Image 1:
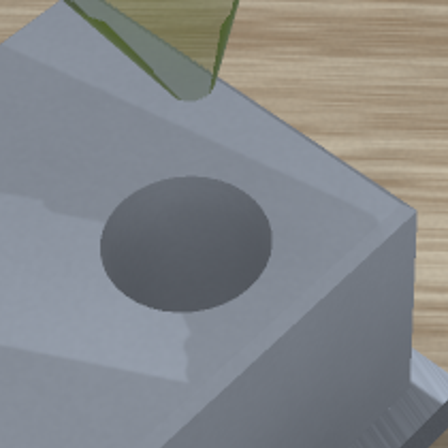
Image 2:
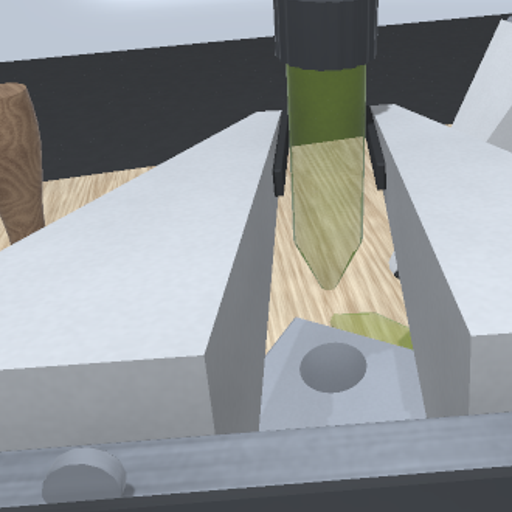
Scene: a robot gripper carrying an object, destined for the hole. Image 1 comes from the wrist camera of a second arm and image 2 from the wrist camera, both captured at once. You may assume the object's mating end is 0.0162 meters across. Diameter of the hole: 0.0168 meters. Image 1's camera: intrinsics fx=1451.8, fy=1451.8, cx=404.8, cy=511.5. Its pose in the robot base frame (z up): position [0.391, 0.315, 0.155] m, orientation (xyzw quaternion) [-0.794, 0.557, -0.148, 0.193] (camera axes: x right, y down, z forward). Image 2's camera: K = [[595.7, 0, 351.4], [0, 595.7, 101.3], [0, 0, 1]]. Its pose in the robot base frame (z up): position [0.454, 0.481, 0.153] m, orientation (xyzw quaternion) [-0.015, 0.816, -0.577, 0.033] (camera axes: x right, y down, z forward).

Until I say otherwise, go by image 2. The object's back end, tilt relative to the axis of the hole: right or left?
Right

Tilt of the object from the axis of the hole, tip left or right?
Left

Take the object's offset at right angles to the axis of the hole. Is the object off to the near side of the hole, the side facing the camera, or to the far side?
far

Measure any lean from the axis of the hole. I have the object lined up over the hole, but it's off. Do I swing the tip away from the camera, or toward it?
Toward the camera.
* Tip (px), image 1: (191, 83)
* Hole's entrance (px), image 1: (186, 242)
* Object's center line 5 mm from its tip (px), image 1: (178, 39)
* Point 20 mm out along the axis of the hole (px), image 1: (160, 94)
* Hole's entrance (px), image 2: (333, 366)
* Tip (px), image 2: (328, 284)
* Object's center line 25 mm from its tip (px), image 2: (327, 198)
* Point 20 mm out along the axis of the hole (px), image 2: (329, 300)
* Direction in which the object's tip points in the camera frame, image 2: [-0.01, 0.91, 0.42]
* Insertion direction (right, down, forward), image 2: [0.04, 0.94, 0.33]
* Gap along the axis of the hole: 22.1 mm
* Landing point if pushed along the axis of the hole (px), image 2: (332, 357)
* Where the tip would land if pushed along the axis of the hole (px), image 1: (216, 248)
